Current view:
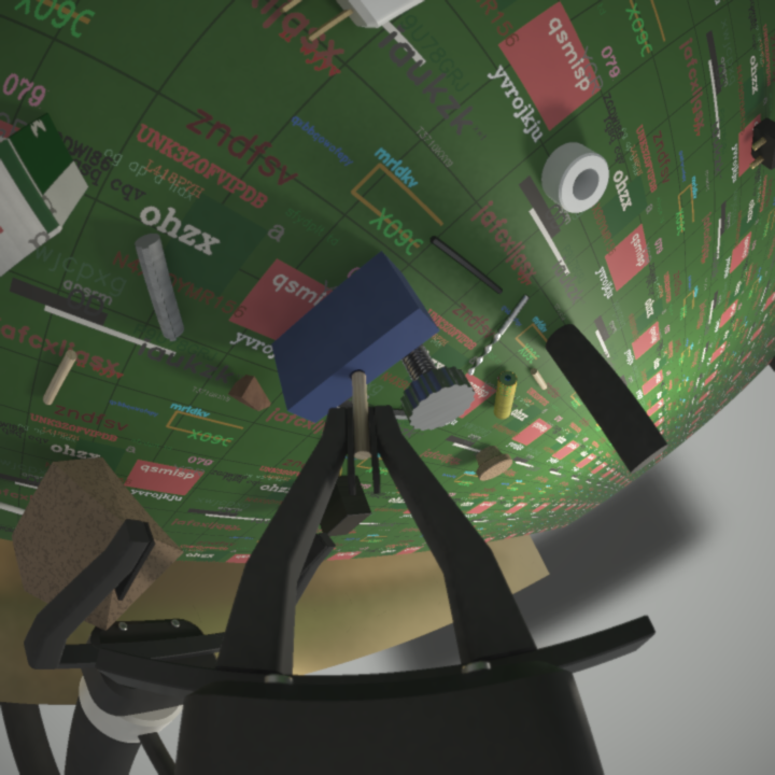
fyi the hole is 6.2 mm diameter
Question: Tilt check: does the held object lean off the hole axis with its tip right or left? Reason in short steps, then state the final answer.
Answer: Tip at (358, 376)
30 mm back along its center line: (361, 438)
If it were straight, that would be at (383, 436)
The difference has a component of 20.9 px left
At about 2.74 px/mm, that's 20.9 / 2.74 = 7.6 mm
Its back end leans asin(7.6 / 30) = 15° that way, so its tip points right
Answer: Right
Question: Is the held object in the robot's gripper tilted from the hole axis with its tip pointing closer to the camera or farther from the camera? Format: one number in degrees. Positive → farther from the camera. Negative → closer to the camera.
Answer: +7
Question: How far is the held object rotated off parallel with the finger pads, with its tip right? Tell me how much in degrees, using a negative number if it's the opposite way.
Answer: 0
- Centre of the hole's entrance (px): (356, 375)
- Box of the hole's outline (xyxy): [349, 370, 363, 380]
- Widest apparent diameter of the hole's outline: 15 px
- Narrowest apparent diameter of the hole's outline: 9 px
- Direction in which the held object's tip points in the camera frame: [-0.08, -0.76, 0.65]
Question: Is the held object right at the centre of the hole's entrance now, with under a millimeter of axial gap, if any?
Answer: Yes
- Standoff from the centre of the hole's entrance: 0.9 mm
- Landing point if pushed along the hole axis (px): (358, 374)
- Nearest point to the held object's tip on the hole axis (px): (357, 377)
